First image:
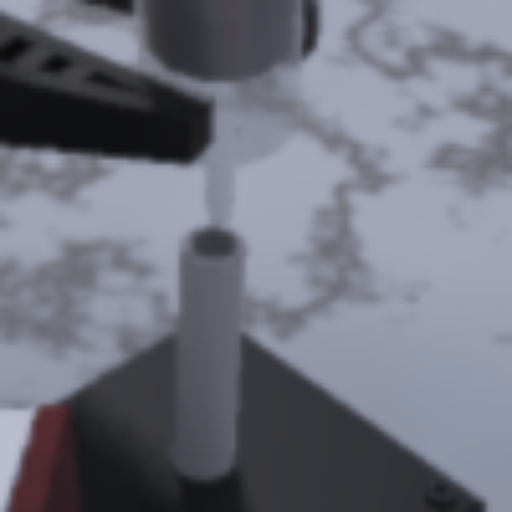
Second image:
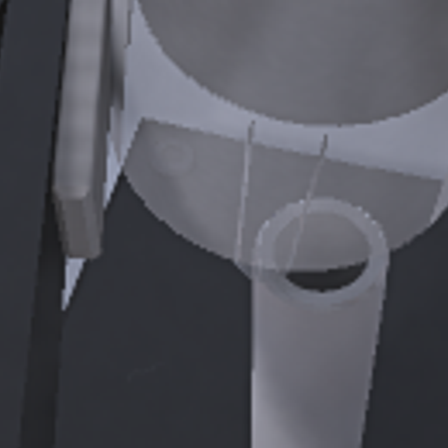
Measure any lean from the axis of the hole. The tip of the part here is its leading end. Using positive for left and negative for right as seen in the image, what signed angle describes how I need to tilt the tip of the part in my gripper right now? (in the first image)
2°

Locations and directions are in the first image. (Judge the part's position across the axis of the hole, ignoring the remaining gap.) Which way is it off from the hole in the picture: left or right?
Right

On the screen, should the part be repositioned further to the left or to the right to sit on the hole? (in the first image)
It should be repositioned further to the left.

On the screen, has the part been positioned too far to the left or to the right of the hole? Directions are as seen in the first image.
It has been positioned too far to the right.

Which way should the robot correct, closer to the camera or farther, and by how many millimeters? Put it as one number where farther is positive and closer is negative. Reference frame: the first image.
-4.6 mm

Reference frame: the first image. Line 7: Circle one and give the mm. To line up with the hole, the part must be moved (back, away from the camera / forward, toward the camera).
Forward, toward the camera, 4.6 mm

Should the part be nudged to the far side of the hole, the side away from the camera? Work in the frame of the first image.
No

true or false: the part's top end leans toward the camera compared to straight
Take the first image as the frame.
true
